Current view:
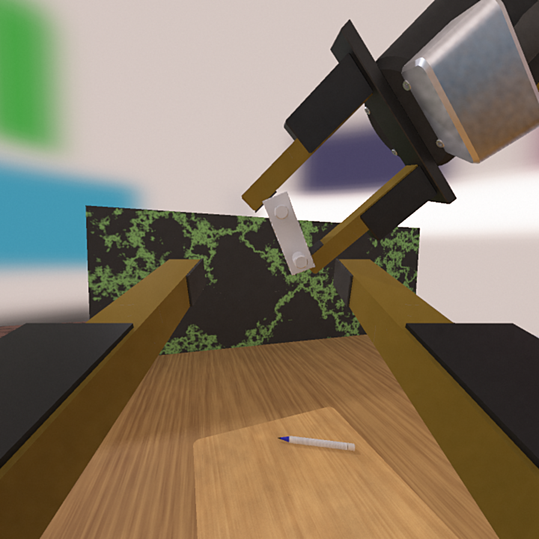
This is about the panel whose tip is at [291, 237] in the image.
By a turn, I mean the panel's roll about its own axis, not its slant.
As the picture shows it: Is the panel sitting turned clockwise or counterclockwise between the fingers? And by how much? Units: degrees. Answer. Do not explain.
Clockwise, 21 degrees

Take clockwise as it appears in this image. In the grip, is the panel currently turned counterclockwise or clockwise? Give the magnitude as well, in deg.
Clockwise, 21 degrees
